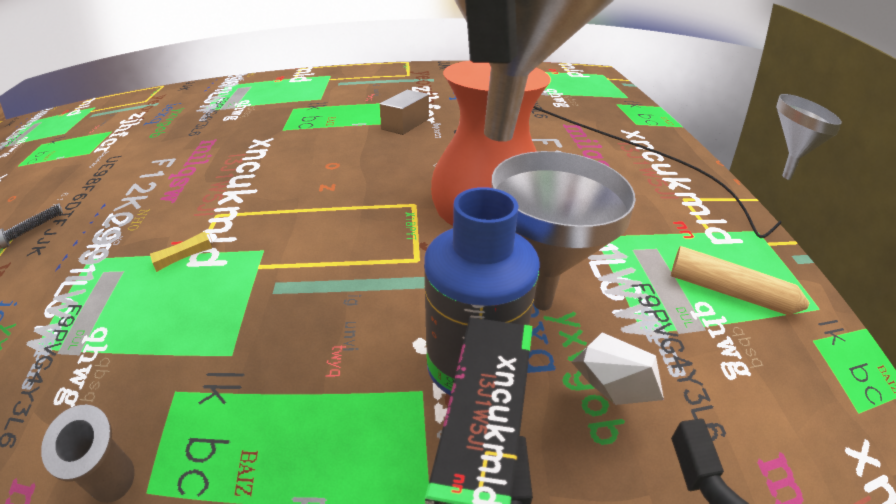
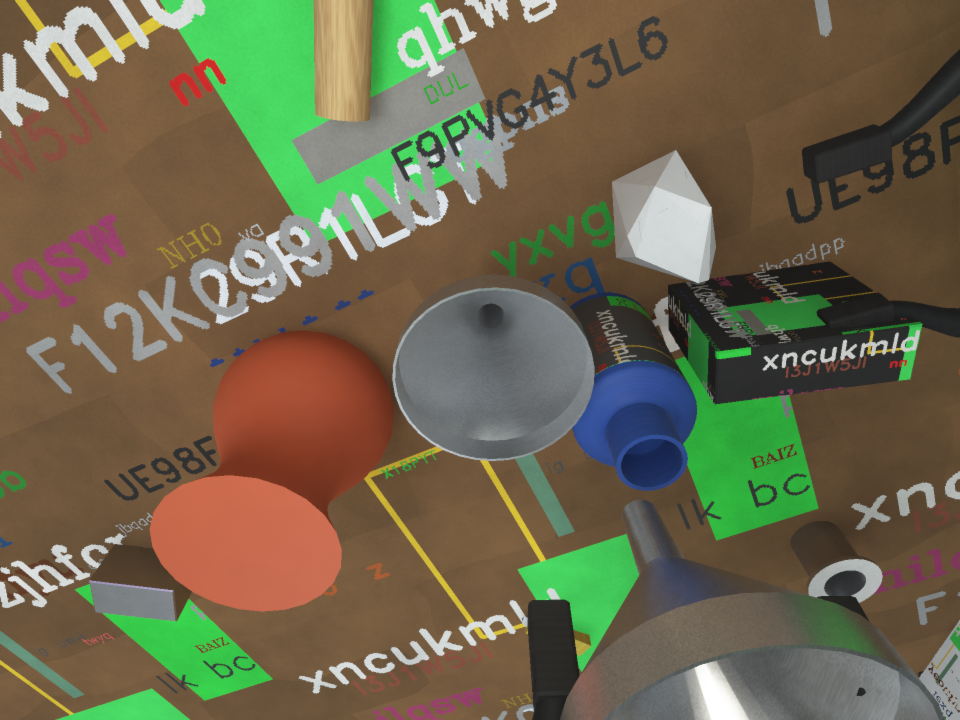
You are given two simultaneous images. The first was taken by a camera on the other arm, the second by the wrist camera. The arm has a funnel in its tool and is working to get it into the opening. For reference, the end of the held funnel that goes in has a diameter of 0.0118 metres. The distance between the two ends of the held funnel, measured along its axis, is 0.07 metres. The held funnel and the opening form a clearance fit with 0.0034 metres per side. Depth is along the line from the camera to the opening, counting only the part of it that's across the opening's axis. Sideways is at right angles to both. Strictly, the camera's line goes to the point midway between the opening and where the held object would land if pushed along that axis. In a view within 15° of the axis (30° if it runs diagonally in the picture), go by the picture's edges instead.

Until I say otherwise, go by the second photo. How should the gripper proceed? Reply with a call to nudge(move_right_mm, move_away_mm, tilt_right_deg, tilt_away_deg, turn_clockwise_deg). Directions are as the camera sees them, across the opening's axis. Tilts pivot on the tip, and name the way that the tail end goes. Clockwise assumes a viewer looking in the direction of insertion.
nudge(8.2, 3.6, -4, 5, 0)
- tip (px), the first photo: [498, 134]
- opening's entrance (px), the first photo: [486, 203]
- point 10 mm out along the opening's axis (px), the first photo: [487, 177]
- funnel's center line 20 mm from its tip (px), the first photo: [508, 77]
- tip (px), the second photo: [638, 514]
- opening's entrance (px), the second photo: [651, 463]
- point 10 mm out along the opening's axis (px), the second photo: [660, 485]
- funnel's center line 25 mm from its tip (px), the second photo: [668, 581]
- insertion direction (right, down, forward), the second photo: [0.00, -0.49, 0.87]
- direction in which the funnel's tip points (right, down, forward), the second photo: [-0.03, -0.39, 0.92]
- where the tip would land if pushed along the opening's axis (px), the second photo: [622, 463]
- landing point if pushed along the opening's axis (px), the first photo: [494, 191]
